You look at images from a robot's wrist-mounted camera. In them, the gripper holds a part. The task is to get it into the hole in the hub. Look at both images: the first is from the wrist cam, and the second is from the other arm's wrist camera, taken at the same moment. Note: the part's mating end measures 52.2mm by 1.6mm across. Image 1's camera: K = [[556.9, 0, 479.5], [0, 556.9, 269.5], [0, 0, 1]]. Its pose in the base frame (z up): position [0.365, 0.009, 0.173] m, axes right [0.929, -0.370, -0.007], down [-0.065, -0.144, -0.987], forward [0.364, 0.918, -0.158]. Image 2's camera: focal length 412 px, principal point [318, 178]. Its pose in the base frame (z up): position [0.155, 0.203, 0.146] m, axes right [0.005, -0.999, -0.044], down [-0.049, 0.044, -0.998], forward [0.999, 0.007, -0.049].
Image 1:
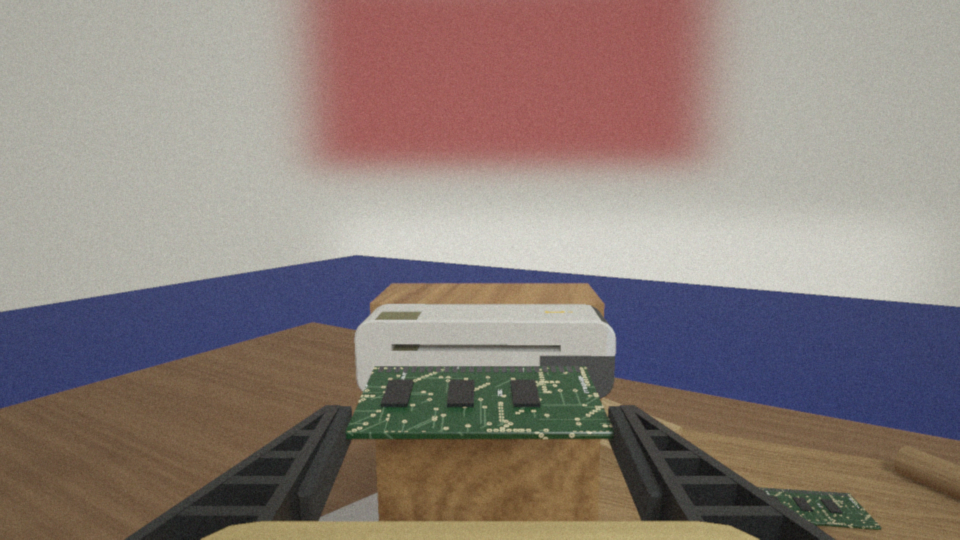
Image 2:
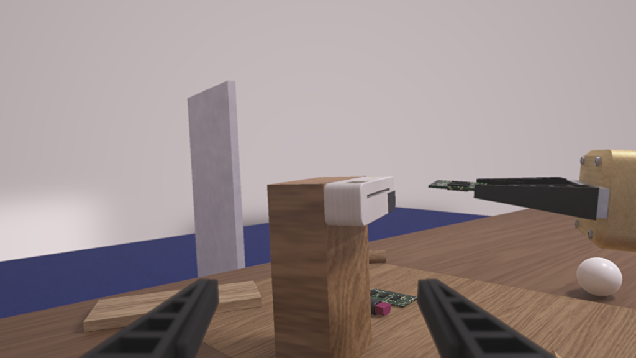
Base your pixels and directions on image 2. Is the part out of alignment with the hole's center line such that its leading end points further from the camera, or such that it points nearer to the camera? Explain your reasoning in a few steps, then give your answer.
If it were straight, the part would be seen about 81° from end-on
It's seen about 84° from end-on
Its tail end leans 84 - 81 = 3° further from the camera, so its leading end points nearer to the camera
So: Nearer
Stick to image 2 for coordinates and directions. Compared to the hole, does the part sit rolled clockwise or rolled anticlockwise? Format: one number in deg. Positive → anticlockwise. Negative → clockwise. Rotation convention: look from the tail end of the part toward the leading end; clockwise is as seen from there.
-1
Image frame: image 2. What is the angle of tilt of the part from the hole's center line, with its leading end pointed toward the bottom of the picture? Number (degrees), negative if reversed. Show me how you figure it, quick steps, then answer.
Leading end at [433, 183]
20 mm back along its center line: [467, 185]
If it were straight, that would be at [467, 182]
The difference has a component of 2.9 px toward the bottom of the picture
At about 1.64 px/mm, that's 2.9 / 1.64 = 1.8 mm
Its tail end leans asin(1.8 / 20) = 5° that way, so its leading end points toward the top of the picture
So: -5
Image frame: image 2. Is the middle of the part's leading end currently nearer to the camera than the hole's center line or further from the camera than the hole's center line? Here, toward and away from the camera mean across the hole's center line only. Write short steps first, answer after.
Image 2: leading end at [433, 183], hole at [379, 192]
Image 1: leading end at [480, 368], hole at [475, 348]
Let g be the gap along the axis, d the offset away from image 2's camera, and s the offset downward in image 2
s ≈ -5.5 mm
In image 2 it looks 33.6 mm out along the axis: 0.96 g + 0.28 d = 33.6
In image 1 it looks 1.9 mm across the axis (right is positive): 1.0 d + 0.1 s = 1.9
Solving: g = 34.3 mm, d = 2.4 mm
So: Further
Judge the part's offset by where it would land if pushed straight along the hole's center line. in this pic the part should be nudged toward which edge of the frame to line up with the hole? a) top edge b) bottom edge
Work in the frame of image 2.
b
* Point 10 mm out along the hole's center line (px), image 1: [473, 358]
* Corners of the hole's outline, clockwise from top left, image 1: [391, 344], [560, 345], [560, 351], [391, 350]
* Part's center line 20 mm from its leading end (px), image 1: [480, 407]
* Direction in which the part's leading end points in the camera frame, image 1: [0.00, -0.25, 0.97]
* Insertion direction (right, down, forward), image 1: [0.04, -0.16, 0.99]
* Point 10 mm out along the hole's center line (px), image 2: [394, 192]
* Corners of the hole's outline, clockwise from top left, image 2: [366, 194], [389, 187], [389, 190], [367, 198]
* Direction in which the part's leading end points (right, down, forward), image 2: [-0.93, -0.07, 0.37]
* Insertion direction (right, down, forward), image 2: [-0.91, 0.02, 0.42]
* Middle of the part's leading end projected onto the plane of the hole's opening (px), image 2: [380, 184]
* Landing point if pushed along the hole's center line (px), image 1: [484, 331]
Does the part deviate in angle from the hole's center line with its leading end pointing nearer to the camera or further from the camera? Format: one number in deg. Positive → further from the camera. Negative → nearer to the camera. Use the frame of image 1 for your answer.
-5
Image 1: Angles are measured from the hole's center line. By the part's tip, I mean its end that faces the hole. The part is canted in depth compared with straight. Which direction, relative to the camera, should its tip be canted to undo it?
Away from the camera
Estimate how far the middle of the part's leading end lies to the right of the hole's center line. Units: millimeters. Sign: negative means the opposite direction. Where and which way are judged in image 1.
2.0
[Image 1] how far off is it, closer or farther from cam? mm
closer, 5.7 mm
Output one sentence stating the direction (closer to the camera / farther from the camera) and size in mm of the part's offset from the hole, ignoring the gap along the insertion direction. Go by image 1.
The part is 5.7 mm closer to the camera.
